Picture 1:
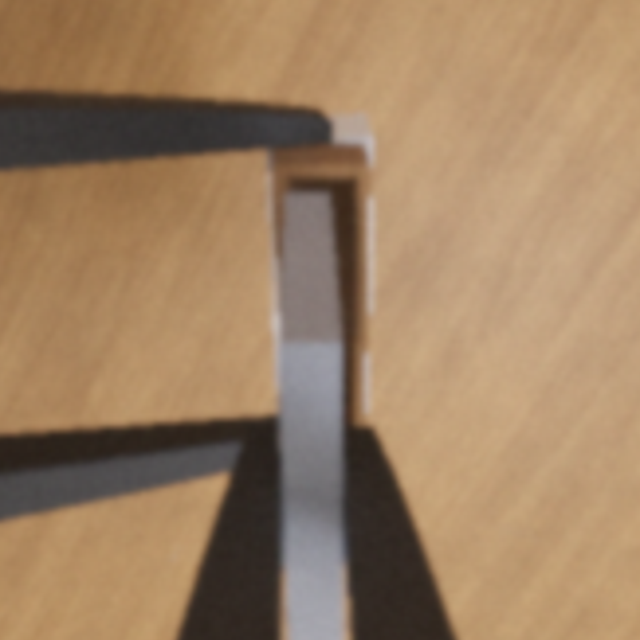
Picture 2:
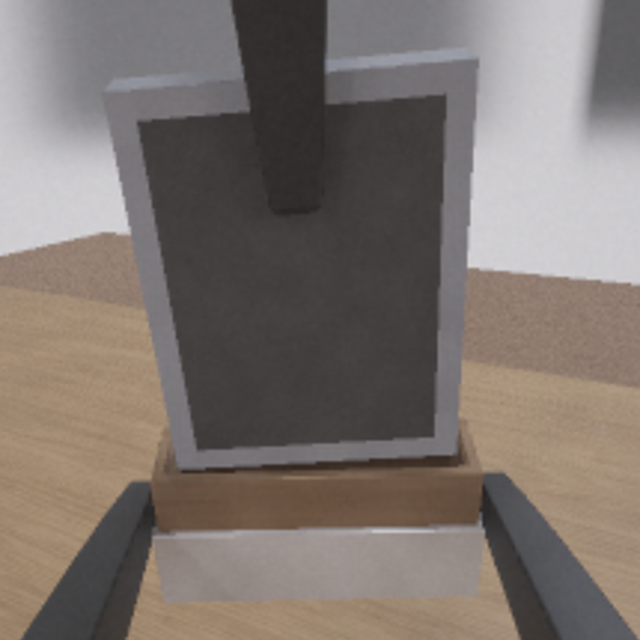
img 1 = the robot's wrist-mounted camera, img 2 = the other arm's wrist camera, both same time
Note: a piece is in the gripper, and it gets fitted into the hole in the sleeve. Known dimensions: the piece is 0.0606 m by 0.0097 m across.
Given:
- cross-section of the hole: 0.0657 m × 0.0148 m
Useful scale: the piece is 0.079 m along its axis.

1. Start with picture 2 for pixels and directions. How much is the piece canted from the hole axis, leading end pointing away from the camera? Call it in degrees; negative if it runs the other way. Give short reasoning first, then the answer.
If it were straight, the piece would be seen about 53° from end-on
It's seen about 53° from end-on
Its back end leans 53 - 53 = 0°
So: 0
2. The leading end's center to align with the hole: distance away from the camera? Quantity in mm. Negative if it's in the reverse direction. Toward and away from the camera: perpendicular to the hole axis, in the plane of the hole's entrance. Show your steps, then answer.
Picture 2: leading end at x=315, y=449, hole at x=314, y=447
Picture 1: leading end at x=309, y=317, hole at x=323, y=312
Let g be the gap along the axis, d the offset away from picture 2's camera, and s the offset to the right in picture 2
s ≈ 0.2 mm
In picture 2 it looks -0.3 mm out along the axis: 0.8 g + 0.59 d = -0.3
In picture 1 it looks -3.2 mm across the axis (right is positive): 1.0 d - 0.06 s = -3.2
Solving: g = 2.0 mm, d = -3.2 mm
So: 3.2
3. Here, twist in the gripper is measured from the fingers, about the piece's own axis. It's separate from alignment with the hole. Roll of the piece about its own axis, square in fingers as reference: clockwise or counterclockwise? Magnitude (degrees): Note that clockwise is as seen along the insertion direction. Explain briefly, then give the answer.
Across its leading end, its midline runs from x=180, y=456 to x=452, y=441
Square in the fingers, that would run from x=180, y=456 to x=452, y=441
So it's rolled about 0°
So: 0 deg
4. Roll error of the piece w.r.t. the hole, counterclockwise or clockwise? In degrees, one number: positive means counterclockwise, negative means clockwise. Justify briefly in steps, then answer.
Across its leading end, its midline runs from x=180, y=456 to x=452, y=441
Matched to the hole, that would run from x=180, y=456 to x=452, y=441
So it's rolled about 0°
So: 0
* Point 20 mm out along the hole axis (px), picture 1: x=326, y=351
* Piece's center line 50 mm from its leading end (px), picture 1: x=311, y=422
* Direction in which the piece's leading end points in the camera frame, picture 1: [-0.01, -0.44, 0.90]
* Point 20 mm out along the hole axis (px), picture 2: x=311, y=372
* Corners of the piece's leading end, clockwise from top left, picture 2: x=183, y=443, x=449, y=428, x=456, y=454, x=178, y=470
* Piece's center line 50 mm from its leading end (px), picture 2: x=299, y=235
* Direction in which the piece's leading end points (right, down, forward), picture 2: [0.09, 0.82, 0.56]
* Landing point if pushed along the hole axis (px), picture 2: x=315, y=456
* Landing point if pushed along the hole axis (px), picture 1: x=309, y=314
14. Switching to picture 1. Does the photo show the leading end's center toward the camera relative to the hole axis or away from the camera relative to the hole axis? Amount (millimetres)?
Away, 0.1 mm
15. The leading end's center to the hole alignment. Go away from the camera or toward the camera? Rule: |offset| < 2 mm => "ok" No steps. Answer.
ok
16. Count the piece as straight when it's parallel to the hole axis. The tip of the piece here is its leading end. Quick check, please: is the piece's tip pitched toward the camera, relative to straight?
No
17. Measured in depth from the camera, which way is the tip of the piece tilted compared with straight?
Away from the camera
